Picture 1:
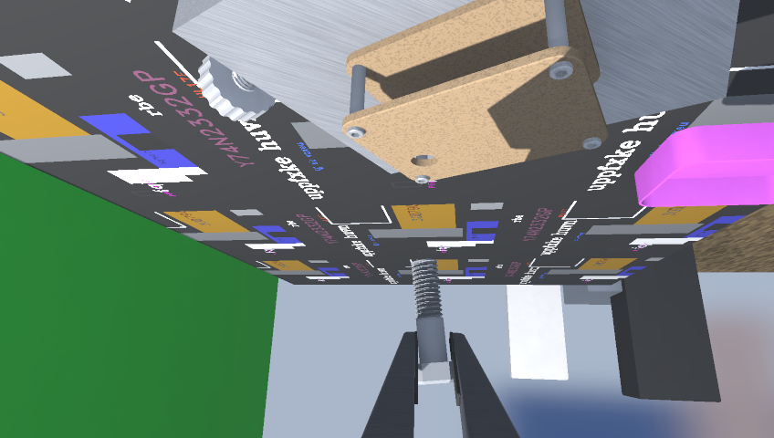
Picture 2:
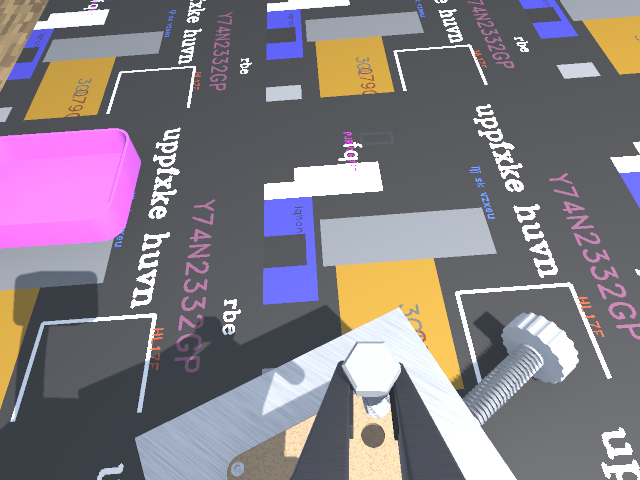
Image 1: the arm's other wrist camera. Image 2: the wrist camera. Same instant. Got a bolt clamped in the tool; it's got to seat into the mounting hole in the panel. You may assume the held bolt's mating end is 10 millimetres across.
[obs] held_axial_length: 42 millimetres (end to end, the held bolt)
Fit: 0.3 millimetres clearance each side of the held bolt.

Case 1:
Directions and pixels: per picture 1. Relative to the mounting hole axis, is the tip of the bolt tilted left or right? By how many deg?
6° left
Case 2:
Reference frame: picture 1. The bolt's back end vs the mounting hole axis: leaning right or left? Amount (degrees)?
6° right
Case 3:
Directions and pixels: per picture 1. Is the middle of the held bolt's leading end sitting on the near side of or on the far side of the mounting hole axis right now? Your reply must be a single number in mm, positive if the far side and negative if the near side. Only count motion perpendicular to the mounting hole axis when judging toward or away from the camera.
1.4
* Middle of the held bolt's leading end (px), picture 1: (424, 261)
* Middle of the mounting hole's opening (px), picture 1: (424, 160)
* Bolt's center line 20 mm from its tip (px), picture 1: (429, 316)
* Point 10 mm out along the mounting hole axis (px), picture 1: (424, 184)
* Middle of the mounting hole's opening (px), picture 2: (373, 435)
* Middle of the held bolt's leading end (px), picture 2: (377, 404)
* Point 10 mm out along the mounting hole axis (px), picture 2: (374, 429)
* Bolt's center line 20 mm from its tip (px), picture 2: (374, 387)
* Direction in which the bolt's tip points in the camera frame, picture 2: [0.14, 0.57, 0.81]
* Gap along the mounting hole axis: 40.0 mm
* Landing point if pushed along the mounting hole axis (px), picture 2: (372, 431)
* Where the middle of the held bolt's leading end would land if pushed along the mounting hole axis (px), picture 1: (424, 162)
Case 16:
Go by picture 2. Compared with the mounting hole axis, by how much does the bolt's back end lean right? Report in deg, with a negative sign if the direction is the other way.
-6
